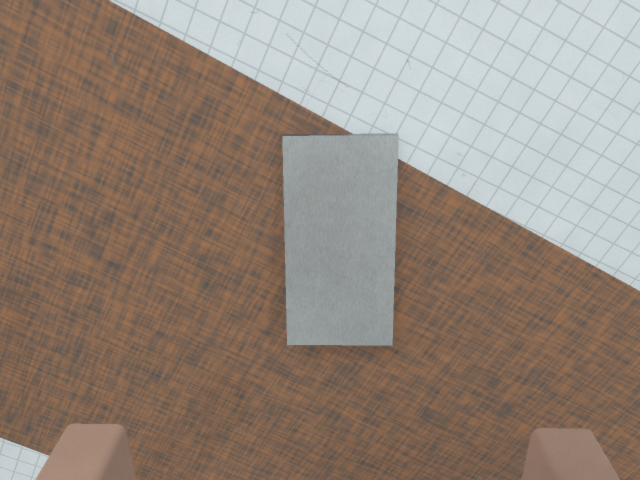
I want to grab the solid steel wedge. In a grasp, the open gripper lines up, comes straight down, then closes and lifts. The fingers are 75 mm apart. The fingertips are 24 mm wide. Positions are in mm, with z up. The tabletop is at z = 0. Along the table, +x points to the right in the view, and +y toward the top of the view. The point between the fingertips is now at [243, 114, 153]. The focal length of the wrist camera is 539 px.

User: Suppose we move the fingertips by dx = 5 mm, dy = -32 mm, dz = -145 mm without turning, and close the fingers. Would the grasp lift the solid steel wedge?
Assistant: Yes.

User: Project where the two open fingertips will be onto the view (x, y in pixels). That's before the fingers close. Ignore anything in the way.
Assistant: [258, 266] and [420, 267]

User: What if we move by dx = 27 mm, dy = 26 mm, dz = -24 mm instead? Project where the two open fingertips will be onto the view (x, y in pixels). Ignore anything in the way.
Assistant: [279, 293] and [632, 295]

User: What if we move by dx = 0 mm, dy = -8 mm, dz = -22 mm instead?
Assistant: [170, 416] and [485, 419]

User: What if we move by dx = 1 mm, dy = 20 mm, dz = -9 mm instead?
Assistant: [142, 356] and [529, 359]

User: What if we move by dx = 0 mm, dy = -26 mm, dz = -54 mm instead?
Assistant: [204, 387] and [450, 390]
